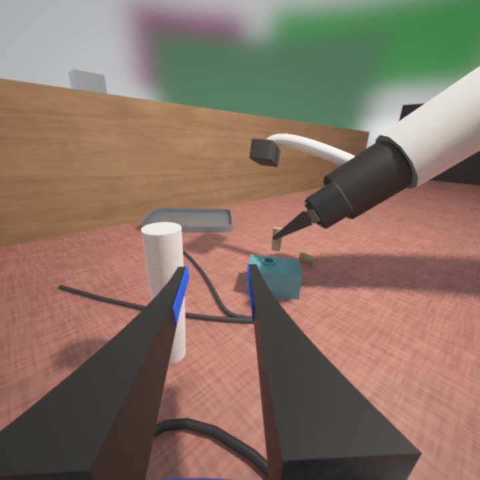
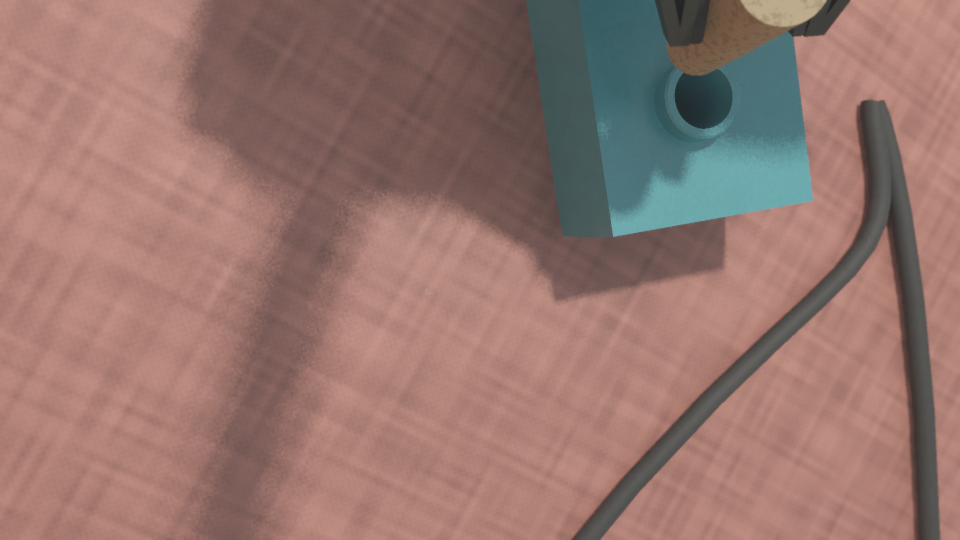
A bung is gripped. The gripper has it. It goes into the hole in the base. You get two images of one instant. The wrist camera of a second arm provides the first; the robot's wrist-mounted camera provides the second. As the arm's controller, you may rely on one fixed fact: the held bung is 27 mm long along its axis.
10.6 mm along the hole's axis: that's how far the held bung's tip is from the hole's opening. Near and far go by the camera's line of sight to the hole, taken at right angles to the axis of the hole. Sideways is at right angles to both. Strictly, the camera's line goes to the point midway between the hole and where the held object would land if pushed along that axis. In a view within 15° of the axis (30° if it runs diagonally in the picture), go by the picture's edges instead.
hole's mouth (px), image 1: [268, 260]
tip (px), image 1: [275, 250]
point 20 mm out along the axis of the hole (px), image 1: [270, 244]
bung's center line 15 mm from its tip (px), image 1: [277, 237]
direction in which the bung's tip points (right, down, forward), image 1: [-0.07, 0.97, 0.22]
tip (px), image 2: [697, 44]
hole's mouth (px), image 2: [703, 96]
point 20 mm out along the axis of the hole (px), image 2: [776, 66]
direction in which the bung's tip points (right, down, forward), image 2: [-0.03, -0.06, 1.00]
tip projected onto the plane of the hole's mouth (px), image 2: [665, 62]
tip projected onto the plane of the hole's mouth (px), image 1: [274, 258]
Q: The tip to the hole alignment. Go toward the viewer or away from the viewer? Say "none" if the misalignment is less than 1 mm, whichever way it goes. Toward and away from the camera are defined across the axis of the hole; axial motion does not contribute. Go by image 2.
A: away
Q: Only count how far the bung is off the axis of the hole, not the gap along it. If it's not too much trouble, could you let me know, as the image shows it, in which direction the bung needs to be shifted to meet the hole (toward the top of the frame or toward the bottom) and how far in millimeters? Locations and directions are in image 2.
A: Toward the bottom of the frame, 9 mm
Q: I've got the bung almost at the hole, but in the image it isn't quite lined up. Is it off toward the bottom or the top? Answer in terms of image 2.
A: top
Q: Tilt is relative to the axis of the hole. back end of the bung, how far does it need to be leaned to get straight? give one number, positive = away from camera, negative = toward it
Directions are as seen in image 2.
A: +9°
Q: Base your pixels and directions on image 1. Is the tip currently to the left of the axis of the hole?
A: no
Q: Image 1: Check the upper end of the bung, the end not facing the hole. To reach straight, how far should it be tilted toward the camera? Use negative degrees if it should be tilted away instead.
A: 9°
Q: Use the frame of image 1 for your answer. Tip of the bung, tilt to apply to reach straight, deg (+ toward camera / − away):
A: -9°
